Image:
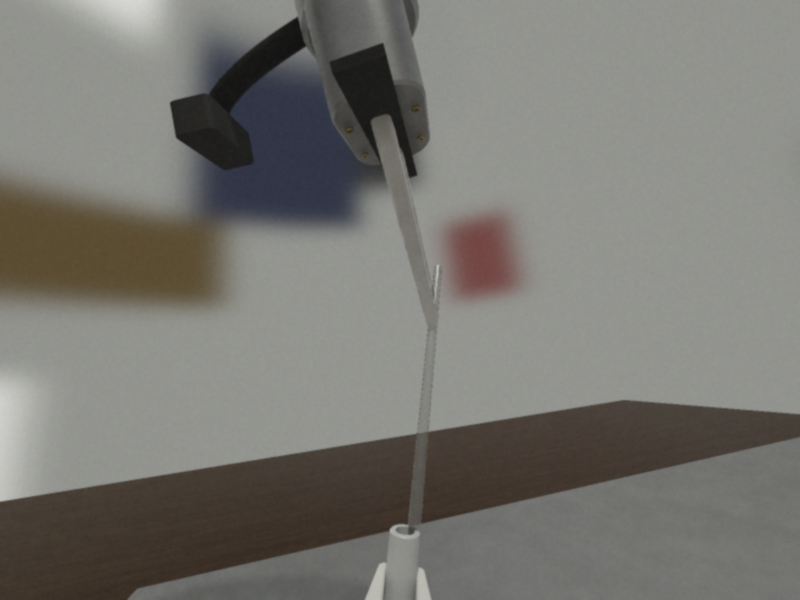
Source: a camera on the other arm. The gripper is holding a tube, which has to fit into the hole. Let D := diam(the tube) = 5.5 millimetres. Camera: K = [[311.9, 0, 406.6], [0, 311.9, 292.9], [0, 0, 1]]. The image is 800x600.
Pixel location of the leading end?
(414, 526)
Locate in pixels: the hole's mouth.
(404, 530)
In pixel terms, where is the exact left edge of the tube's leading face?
(407, 525)
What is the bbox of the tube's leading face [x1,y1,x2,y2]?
[407, 525, 420, 527]
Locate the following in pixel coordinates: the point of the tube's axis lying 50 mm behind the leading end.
(425, 404)
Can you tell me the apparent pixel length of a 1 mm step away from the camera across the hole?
1.1
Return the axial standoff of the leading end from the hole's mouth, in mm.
1 mm
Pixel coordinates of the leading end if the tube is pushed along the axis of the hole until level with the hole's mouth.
(413, 529)
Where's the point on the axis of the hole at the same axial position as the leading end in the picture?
(405, 527)
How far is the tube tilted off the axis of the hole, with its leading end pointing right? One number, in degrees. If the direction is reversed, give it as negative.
-1
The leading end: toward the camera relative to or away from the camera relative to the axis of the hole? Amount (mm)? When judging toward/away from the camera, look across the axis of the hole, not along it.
away, 3 mm
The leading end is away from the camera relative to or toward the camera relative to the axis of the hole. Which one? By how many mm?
away, 3 mm
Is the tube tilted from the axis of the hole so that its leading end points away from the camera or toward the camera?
toward
